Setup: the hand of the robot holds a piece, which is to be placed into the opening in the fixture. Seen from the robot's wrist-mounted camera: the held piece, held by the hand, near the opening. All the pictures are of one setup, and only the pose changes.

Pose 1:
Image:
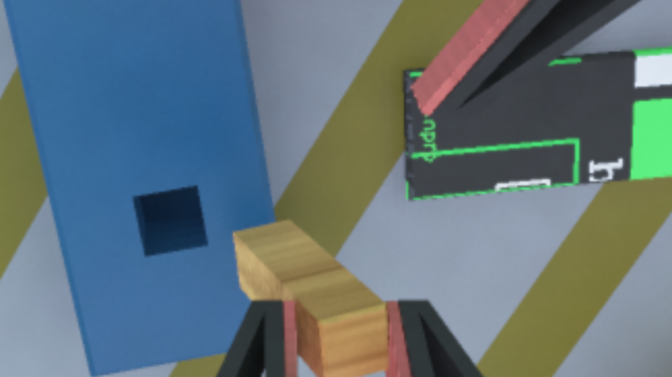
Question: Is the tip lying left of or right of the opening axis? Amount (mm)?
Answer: right, 11.6 mm
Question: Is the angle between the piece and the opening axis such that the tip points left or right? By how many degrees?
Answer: left, 13°
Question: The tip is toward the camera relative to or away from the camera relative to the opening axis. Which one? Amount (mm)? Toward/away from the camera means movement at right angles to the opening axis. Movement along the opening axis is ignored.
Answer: away, 4.1 mm
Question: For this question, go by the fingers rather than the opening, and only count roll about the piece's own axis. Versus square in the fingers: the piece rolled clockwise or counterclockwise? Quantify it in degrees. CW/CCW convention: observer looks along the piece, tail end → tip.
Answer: counterclockwise, 7°
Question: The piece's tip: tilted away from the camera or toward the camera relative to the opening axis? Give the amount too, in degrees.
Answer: 0°
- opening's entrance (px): (170, 221)
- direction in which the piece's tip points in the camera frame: [-0.32, -0.28, 0.91]
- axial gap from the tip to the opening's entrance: 6.2 mm

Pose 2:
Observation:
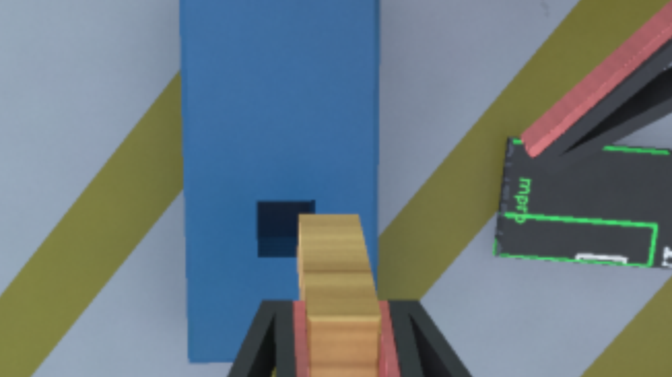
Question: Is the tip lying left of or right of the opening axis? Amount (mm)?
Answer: right, 4.8 mm
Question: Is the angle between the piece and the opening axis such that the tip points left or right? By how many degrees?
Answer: right, 1°
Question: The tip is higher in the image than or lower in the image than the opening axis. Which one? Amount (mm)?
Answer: higher, 3.4 mm
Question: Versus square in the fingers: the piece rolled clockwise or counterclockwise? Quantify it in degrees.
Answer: 0°
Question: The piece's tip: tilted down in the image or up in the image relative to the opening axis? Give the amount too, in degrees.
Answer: up, 8°
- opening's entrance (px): (286, 229)
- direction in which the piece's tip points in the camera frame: [0.00, -0.34, 0.94]
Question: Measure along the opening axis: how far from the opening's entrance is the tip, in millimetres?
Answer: Can't tell exactly from nearly end-on: roughly 9 to 26 mm. A look from the side would settle it.

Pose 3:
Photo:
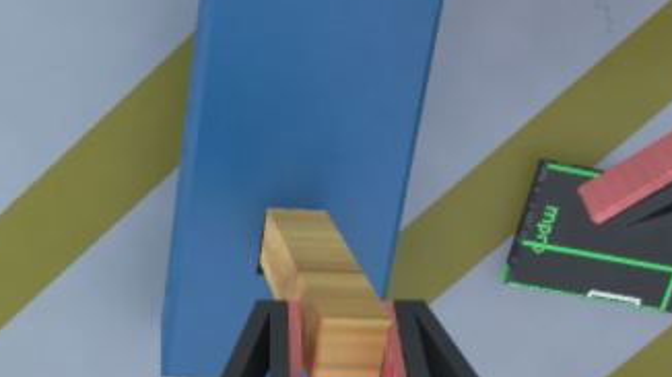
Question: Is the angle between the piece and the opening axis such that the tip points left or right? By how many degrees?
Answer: left, 5°
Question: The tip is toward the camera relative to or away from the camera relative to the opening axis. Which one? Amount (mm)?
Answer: toward, 2.0 mm
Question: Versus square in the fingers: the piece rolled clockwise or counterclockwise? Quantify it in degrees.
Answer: clockwise, 8°
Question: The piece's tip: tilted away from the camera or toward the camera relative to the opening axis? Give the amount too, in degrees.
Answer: toward, 3°
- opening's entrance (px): (293, 247)
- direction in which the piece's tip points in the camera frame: [-0.18, -0.37, 0.91]
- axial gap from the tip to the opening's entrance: 0.5 mm

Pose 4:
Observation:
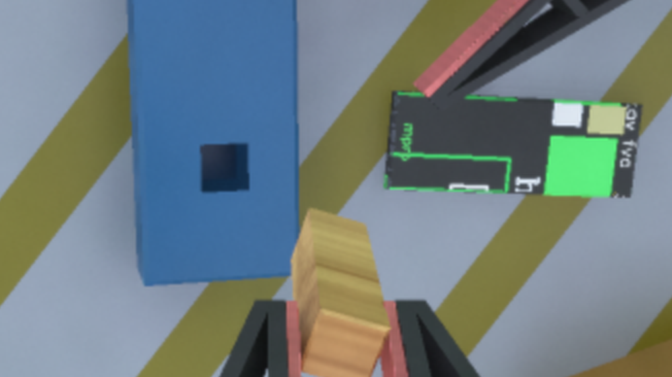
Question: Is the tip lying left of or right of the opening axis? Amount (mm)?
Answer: right, 4.0 mm
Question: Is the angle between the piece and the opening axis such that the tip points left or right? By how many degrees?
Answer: right, 11°
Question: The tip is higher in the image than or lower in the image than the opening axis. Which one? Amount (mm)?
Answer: lower, 0.5 mm
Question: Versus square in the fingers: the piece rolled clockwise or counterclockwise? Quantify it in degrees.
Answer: clockwise, 17°
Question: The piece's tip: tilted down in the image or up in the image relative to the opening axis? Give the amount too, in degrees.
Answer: up, 9°
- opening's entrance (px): (224, 167)
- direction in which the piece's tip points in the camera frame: [0.00, -0.34, 0.94]
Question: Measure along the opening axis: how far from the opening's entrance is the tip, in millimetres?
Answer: Can't tell exactly from nearly end-on: roughly 43 to 65 mm. A look from the side would settle it.

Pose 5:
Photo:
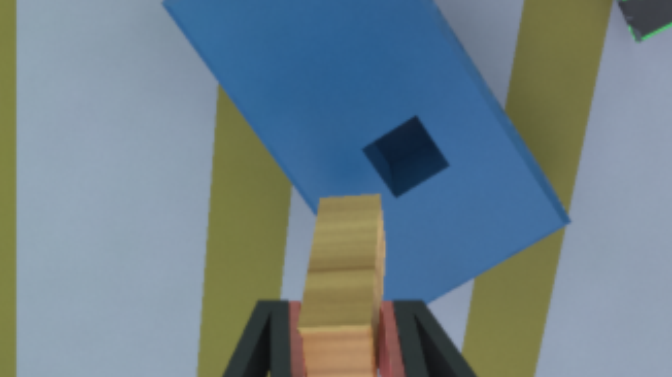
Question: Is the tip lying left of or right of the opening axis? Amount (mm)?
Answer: left, 8.2 mm
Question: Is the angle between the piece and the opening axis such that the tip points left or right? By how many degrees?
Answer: right, 6°
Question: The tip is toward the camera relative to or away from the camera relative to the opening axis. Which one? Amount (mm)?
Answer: away, 3.9 mm
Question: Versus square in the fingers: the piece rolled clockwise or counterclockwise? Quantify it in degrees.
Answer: counterclockwise, 8°
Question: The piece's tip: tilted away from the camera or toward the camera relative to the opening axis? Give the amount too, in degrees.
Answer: toward, 4°
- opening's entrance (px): (405, 157)
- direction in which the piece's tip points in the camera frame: [0.12, -0.45, 0.88]
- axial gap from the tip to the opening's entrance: 10.0 mm

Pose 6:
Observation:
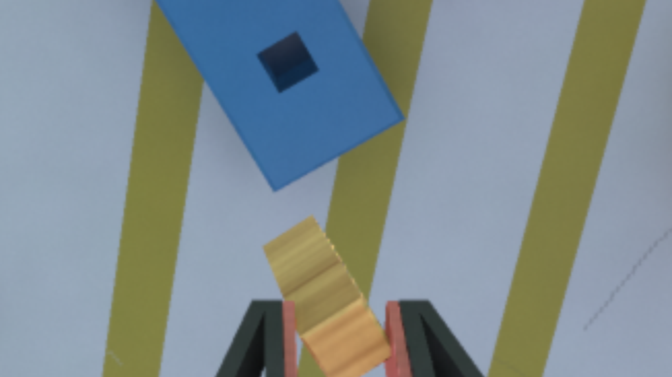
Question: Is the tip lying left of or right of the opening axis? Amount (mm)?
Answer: left, 2.2 mm
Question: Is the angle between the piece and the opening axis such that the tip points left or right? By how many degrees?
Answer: left, 5°
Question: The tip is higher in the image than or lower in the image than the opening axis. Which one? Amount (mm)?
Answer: lower, 10.6 mm
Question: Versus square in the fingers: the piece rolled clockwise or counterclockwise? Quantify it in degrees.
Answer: counterclockwise, 32°
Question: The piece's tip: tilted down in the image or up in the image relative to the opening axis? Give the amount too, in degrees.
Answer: down, 3°
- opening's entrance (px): (287, 62)
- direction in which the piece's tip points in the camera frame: [-0.13, -0.27, 0.95]
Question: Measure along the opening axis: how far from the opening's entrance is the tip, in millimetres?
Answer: Can't tell exactly from nearly end-on: roughly 54 to 76 mm. A look from the side would settle it.

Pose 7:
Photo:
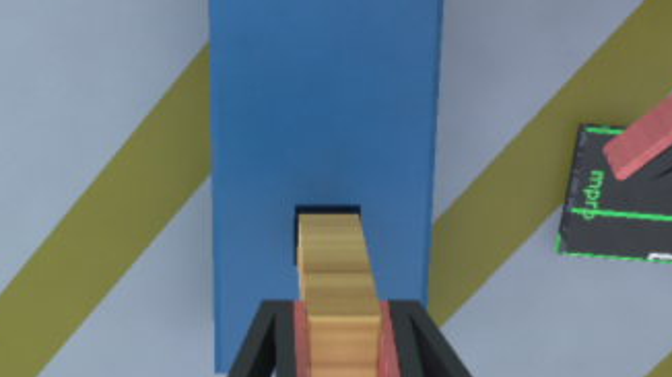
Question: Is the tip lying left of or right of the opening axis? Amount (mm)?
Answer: 0.0 mm
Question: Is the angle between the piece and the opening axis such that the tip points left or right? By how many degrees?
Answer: 0°
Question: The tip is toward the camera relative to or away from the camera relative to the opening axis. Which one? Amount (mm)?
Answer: 0.0 mm
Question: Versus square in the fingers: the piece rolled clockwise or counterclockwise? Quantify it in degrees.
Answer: 0°
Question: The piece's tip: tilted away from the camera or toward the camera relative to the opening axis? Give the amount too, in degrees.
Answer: 0°
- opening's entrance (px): (327, 235)
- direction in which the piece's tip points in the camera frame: [0.00, -0.34, 0.94]
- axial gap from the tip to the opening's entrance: 1.8 mm

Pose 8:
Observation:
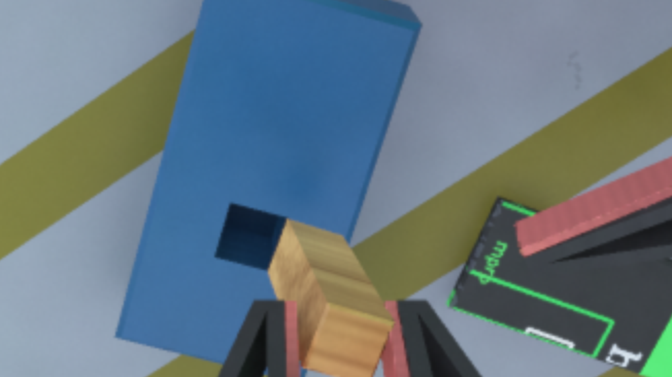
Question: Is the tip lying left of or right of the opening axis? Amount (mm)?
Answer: right, 7.3 mm
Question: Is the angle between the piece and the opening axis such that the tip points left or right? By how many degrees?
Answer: left, 7°
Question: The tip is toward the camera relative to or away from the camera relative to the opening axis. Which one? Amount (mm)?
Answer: toward, 2.6 mm
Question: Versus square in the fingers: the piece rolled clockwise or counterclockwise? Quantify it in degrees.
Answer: clockwise, 20°
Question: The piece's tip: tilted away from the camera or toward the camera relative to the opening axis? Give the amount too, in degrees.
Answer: away, 4°
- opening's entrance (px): (251, 237)
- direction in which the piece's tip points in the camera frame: [-0.12, -0.27, 0.96]
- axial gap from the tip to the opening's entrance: 12.4 mm
